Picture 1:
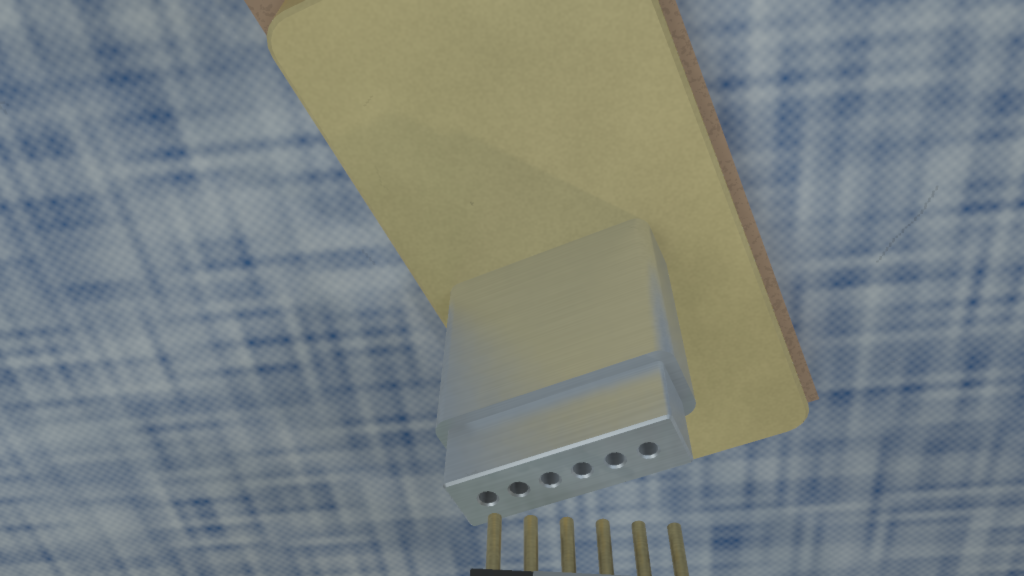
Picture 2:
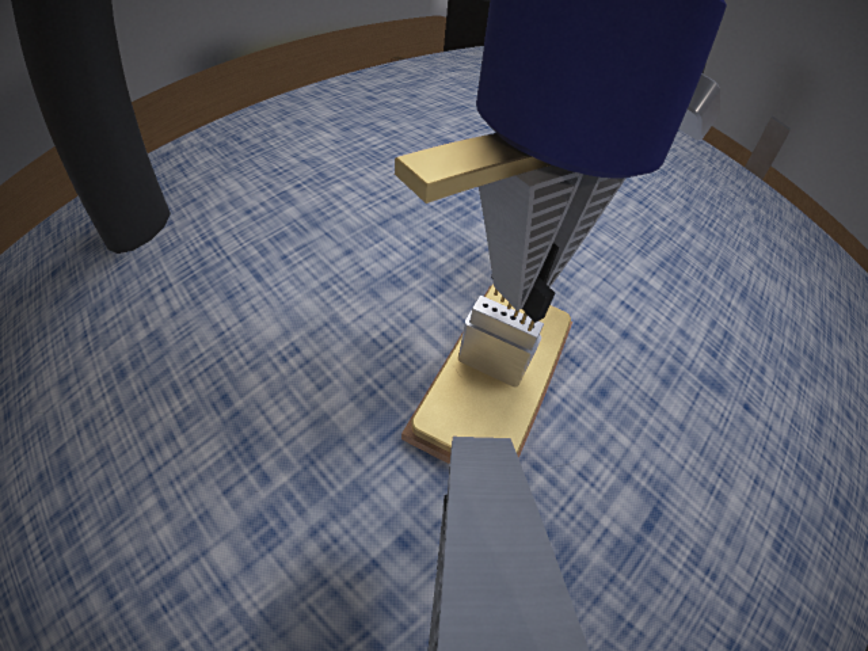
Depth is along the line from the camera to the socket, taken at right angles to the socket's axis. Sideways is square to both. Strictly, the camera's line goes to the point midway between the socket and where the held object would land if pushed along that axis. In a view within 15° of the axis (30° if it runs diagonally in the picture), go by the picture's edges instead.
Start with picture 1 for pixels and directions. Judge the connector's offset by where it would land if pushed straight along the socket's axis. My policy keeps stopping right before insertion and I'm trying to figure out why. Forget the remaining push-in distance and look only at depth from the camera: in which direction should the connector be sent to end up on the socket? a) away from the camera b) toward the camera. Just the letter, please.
b
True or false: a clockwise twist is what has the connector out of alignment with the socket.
True
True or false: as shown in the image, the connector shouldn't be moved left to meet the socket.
False
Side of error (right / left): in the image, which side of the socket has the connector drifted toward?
Right
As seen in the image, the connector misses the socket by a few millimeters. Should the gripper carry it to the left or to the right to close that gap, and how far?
To the left, 2 mm
